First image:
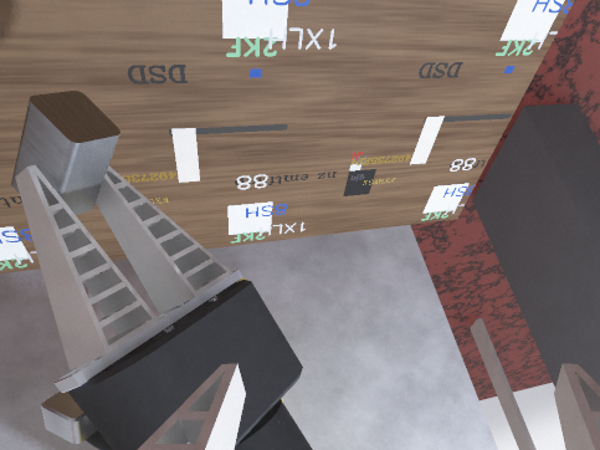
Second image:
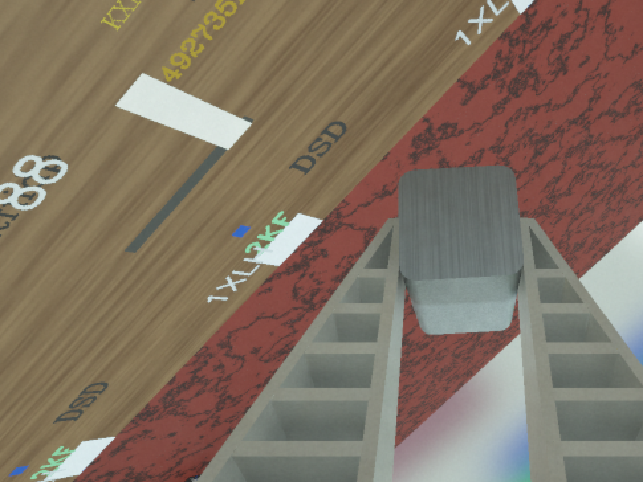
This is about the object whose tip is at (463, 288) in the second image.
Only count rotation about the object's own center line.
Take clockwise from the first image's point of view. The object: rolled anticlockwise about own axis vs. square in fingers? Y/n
No
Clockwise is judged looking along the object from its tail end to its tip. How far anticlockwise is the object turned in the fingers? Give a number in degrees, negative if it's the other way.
3
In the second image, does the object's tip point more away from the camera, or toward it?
Away
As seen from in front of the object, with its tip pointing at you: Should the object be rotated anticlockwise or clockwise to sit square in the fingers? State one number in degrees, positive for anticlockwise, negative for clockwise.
3
